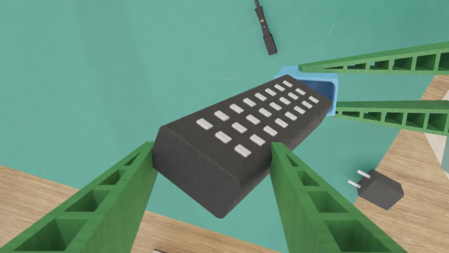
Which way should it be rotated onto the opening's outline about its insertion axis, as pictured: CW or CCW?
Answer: CCW
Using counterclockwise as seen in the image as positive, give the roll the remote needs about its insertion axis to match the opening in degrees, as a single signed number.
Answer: 25
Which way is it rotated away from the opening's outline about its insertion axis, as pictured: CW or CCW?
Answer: CW
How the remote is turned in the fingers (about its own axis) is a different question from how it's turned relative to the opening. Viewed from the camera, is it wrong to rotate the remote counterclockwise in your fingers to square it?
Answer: No
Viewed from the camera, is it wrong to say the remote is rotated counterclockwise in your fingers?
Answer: Yes
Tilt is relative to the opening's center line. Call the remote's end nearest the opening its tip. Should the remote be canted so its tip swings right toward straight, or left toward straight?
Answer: Left
